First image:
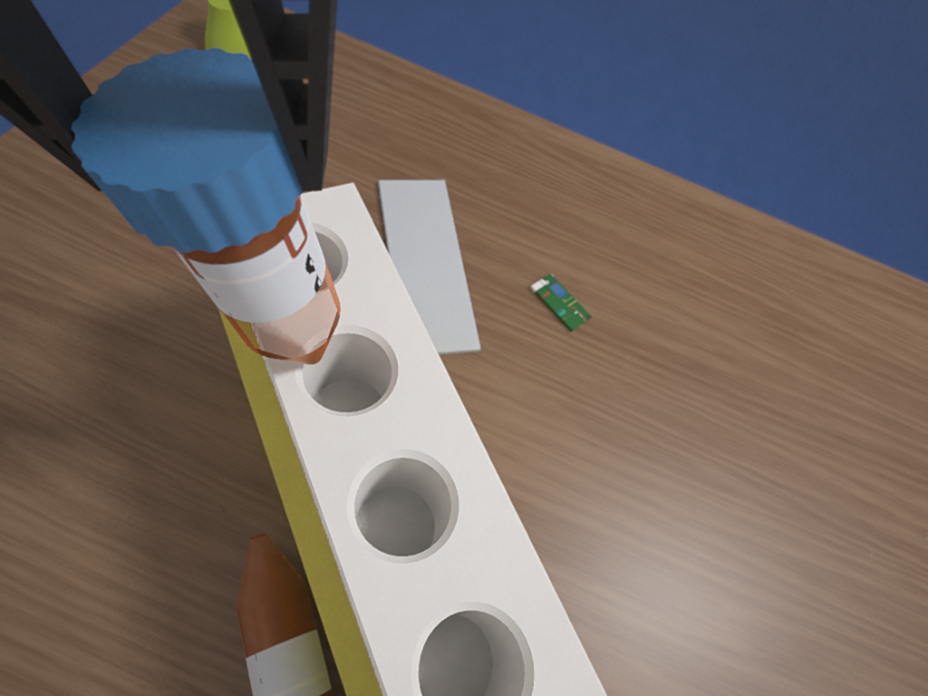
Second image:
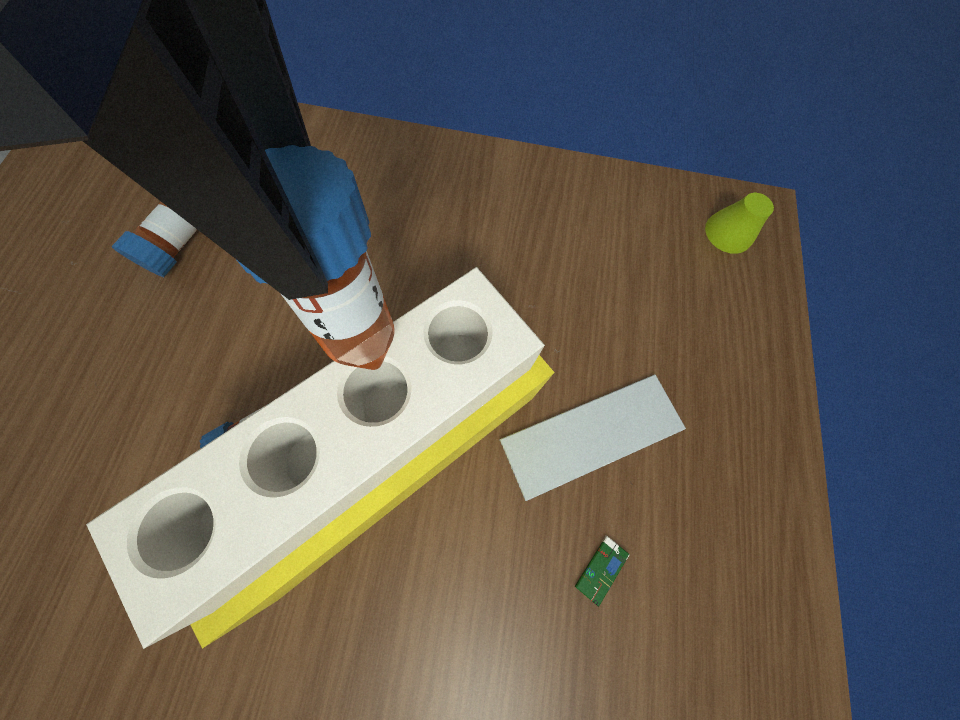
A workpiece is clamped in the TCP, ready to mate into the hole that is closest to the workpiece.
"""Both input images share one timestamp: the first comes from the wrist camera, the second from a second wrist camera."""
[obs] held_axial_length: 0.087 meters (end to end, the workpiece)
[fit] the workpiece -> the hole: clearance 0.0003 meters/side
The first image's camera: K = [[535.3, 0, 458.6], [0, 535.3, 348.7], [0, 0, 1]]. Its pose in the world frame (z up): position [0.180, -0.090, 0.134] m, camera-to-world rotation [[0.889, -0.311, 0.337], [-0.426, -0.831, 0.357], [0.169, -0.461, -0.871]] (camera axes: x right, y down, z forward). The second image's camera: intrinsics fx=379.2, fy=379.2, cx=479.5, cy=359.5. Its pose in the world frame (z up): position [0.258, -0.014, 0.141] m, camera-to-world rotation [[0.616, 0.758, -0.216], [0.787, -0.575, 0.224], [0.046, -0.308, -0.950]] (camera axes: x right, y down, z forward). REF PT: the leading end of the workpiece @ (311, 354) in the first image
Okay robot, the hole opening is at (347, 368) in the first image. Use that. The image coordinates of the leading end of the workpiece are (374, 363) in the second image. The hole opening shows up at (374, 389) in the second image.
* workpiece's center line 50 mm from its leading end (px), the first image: (257, 254)
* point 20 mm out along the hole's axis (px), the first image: (346, 338)
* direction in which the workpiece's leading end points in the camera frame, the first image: [0.00, 0.46, 0.89]
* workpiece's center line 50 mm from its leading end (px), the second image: (335, 291)
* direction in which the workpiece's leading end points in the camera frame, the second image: [0.00, 0.46, 0.89]
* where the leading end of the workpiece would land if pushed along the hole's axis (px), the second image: (376, 365)
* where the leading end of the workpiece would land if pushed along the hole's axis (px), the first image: (312, 359)
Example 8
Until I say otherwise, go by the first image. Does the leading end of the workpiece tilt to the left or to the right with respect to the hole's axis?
right
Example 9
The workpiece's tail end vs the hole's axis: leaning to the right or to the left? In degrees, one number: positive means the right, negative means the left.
-10
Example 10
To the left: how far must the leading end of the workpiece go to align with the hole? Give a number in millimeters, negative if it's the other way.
-10.3
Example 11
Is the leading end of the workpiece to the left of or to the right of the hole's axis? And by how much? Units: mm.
left, 10.3 mm
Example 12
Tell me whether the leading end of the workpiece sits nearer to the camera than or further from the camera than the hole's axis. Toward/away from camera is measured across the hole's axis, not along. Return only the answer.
further
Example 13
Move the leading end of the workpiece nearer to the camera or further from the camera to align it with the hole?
nearer
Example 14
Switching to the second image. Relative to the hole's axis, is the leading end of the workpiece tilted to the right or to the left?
right
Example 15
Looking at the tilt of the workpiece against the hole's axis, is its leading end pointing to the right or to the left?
right
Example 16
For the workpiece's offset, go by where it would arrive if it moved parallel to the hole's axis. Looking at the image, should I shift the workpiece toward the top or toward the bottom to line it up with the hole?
Shift it toward the bottom of the image.
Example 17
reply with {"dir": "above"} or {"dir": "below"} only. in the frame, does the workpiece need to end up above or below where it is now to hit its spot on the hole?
{"dir": "below"}
